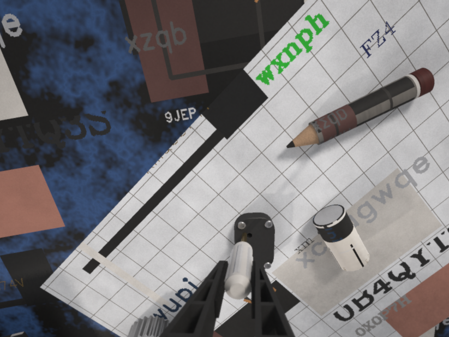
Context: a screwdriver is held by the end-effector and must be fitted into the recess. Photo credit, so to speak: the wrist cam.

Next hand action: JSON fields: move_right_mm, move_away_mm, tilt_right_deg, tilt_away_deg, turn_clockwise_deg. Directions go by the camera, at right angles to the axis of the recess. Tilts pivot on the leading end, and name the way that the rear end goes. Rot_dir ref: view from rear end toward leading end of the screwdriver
{"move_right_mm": 3.7, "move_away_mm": 2.0, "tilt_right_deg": 5, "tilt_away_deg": 12, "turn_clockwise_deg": 0}
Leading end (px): (244, 234)
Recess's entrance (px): (249, 235)
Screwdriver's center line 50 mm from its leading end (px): (241, 259)
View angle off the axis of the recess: 29 degrees
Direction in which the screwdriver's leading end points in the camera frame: [0.07, -0.19, 0.98]
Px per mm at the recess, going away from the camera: 1.1
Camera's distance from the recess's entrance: 22.8 cm
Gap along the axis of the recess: 0.5 mm
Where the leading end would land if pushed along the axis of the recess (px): (244, 234)
